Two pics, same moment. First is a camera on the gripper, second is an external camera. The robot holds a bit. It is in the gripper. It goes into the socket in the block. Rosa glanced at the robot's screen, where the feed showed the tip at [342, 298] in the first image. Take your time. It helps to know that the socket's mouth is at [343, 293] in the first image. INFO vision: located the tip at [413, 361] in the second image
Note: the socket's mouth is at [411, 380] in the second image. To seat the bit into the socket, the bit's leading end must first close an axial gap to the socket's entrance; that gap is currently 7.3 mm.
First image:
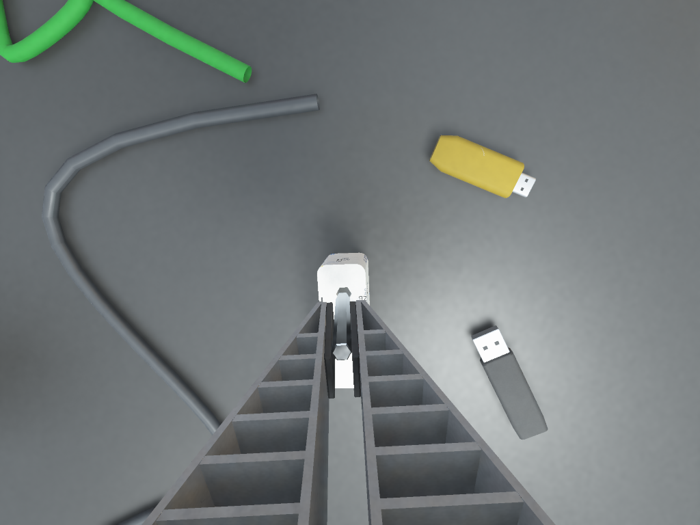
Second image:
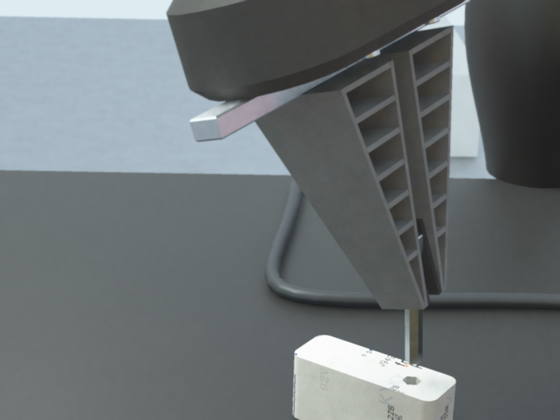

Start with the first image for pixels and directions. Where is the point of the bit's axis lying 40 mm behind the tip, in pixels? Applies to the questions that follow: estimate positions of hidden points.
[342, 345]

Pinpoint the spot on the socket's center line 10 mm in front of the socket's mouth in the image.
[341, 301]

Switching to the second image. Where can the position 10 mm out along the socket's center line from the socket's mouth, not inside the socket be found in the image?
[413, 352]

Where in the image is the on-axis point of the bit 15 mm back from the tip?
[413, 319]

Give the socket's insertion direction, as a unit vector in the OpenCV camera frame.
[-0.02, 0.93, 0.36]

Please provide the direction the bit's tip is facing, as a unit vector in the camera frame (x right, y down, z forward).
[0.05, 0.90, 0.43]

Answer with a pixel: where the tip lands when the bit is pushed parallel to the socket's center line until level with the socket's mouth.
[412, 381]

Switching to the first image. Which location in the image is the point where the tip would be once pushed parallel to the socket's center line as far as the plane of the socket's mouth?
[344, 292]

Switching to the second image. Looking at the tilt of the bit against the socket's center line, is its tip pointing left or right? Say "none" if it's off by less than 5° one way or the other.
none

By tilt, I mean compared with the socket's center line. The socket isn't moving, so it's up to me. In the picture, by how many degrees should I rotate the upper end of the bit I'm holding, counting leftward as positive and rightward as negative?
-4°

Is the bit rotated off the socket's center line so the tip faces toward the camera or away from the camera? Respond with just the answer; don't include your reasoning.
away

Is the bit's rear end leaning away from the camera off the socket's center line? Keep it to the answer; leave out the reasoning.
no

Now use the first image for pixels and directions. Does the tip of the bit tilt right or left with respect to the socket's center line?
left

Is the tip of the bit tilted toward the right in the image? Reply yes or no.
no

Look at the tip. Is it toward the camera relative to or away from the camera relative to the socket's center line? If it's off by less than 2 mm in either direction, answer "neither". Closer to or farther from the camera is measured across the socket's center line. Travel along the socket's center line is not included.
neither
